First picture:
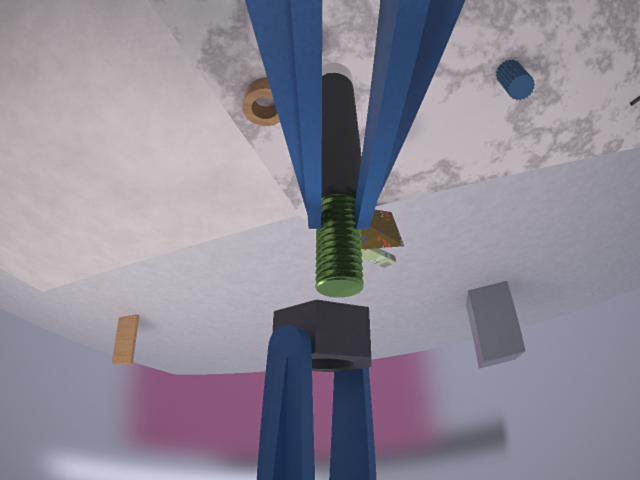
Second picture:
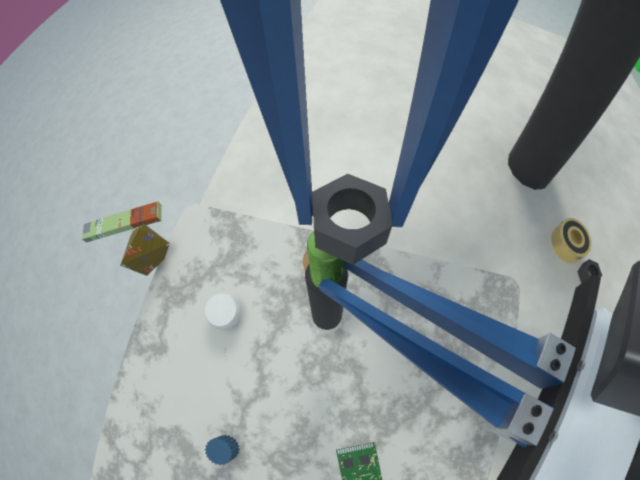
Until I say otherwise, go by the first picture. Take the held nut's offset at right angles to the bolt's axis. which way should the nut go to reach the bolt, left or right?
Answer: right

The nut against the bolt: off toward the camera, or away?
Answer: toward the camera

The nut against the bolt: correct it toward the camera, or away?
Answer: away
